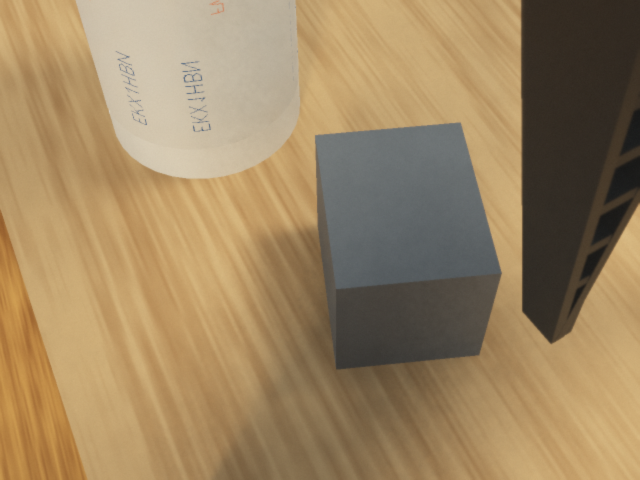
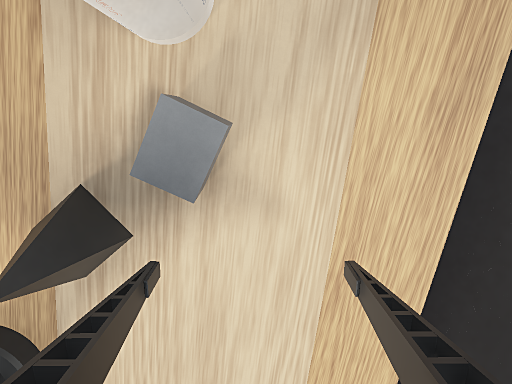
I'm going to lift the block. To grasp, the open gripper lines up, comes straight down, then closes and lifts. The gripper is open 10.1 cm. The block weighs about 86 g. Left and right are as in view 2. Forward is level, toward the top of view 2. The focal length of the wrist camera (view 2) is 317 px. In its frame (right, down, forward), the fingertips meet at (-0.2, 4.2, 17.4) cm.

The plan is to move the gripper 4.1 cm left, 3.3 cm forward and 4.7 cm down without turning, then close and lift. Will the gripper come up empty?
Yes.

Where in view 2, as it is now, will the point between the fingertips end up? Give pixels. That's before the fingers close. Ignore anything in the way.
(190, 189)

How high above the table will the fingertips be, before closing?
2.7 cm

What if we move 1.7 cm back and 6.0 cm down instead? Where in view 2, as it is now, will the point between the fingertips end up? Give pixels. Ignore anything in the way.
(252, 250)

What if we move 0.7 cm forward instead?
(252, 256)

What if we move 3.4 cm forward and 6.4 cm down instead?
(252, 182)

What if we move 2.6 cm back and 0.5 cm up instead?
(252, 314)
